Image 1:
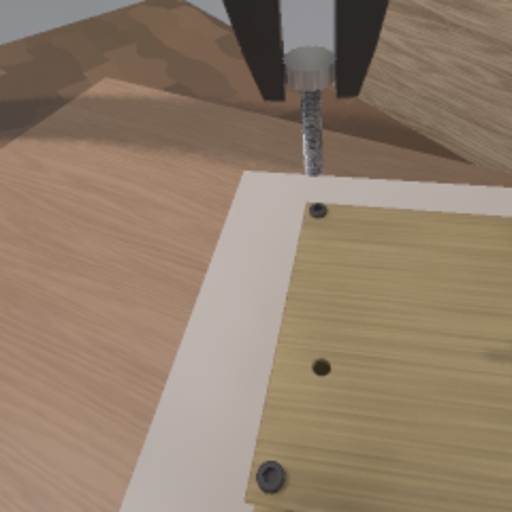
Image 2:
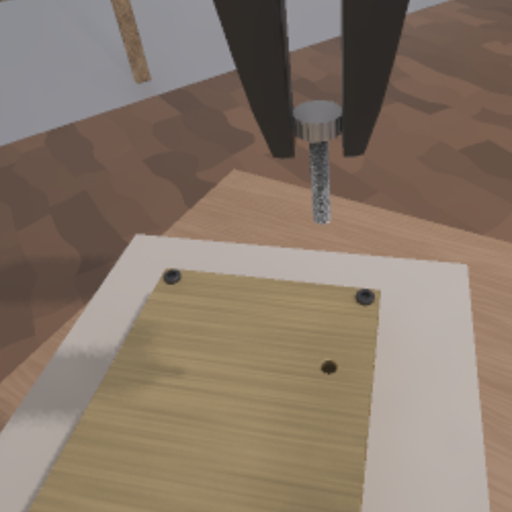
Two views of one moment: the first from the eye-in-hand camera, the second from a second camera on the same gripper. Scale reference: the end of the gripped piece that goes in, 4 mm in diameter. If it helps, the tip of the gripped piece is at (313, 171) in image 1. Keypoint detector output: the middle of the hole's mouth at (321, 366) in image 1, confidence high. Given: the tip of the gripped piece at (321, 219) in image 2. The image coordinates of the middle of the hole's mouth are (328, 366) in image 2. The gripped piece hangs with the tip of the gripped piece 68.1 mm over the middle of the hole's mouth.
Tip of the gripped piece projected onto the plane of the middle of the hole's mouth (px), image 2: (328, 385)
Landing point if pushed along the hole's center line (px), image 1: (321, 344)
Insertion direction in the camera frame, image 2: [0.05, 0.76, 0.65]
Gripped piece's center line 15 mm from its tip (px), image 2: (319, 162)
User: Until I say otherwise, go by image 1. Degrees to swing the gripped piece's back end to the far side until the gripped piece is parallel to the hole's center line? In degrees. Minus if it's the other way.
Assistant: 0
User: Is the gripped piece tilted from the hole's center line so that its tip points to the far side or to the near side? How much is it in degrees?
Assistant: 0°
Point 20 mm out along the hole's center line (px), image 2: (327, 328)
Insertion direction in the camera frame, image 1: [0.05, 0.76, 0.65]
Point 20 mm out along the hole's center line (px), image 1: (320, 327)
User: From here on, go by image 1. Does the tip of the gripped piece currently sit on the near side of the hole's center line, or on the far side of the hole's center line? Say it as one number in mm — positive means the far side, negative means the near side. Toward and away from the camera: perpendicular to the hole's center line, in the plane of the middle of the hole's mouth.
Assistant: +7
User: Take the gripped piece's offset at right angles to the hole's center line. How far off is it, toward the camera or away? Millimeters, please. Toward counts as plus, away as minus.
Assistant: -7 mm
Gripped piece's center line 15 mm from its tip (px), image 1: (311, 111)
